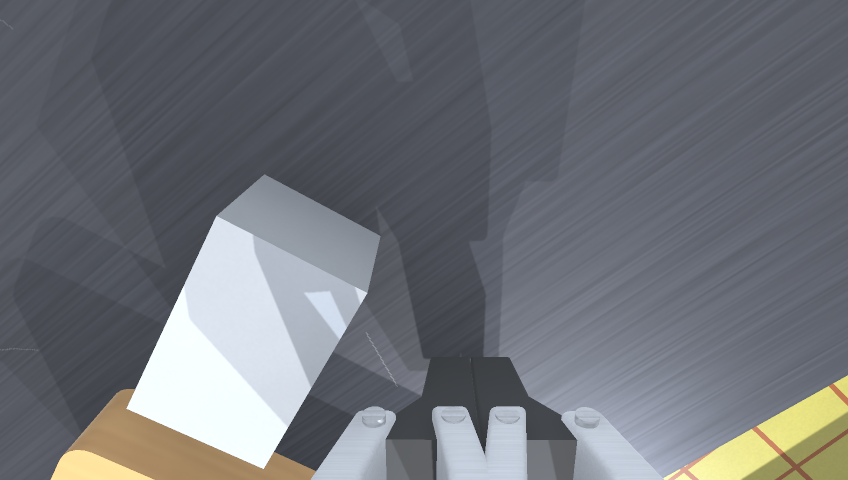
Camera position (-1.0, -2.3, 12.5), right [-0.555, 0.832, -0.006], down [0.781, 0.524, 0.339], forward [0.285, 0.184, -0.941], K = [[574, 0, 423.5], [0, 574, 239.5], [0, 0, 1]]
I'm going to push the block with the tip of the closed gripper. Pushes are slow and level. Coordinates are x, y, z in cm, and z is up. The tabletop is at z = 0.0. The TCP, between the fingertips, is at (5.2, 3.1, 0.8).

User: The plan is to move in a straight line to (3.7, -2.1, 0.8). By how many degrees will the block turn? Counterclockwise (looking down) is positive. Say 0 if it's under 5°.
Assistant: 30
